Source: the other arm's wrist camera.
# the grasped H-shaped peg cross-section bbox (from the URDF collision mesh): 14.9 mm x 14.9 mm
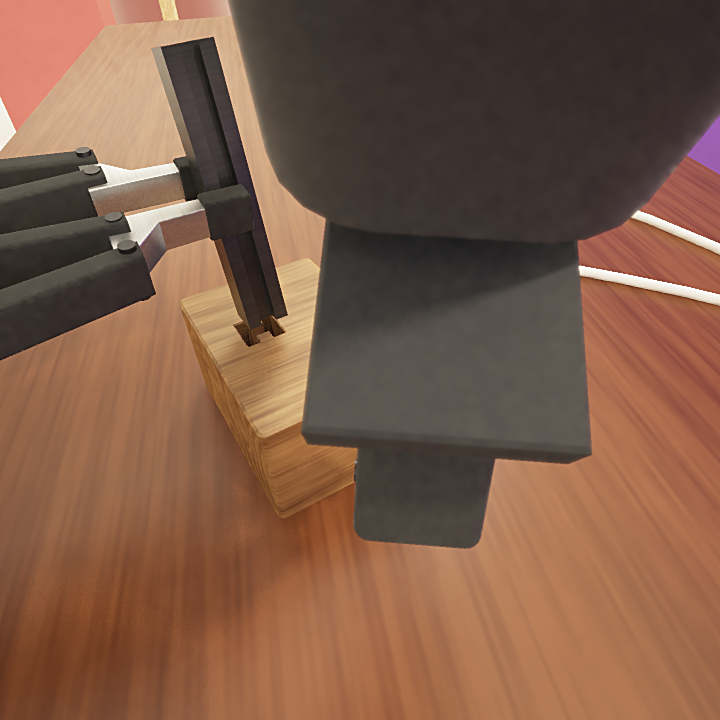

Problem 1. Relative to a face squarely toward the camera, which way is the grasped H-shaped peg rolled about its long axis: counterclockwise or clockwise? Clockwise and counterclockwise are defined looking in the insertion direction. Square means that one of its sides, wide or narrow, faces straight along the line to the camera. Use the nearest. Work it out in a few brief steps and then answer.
Across its tip, its midline runs from (244, 322) to (280, 308)
Square to the camera, that would run from (243, 320) to (281, 309)
So it's rolled about 12° counterclockwise
Answer: counterclockwise

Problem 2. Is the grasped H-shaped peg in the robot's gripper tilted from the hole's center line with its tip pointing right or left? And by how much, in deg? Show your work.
Tip at (262, 315)
50 mm back along its center line: (222, 181)
If it were straight, that would be at (236, 187)
The difference has a component of 12.8 px left
At about 3.21 px/mm, that's 12.8 / 3.21 = 4.0 mm
Its rear end leans asin(4.0 / 50) = 5° that way, so its tip points right
Answer: 5° right

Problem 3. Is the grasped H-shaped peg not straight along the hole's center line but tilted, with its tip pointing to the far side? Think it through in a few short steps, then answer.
If it were straight, the grasped H-shaped peg would be seen about 54° from end-on
It's seen about 63° from end-on
Its rear end leans 63 - 54 = 9° to the far side, so its tip points to the near side
Answer: no

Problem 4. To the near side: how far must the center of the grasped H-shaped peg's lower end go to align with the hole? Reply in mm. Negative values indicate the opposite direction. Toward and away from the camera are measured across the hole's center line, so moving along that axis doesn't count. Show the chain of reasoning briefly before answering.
Tip at (262, 315), hole at (259, 328)
Gap along the axis ≈ 7.8 mm
Pushed straight in, it lands at (265, 331)
Its miss has a component of 3.8 px to the near side
Scale that way ≈ 1.59 px/mm
Offset = 3.8 / 1.59 = 2.4 mm
Answer: -2.4
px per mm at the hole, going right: 2.6
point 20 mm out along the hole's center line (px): (250, 285)
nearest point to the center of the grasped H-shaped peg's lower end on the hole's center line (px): (255, 312)
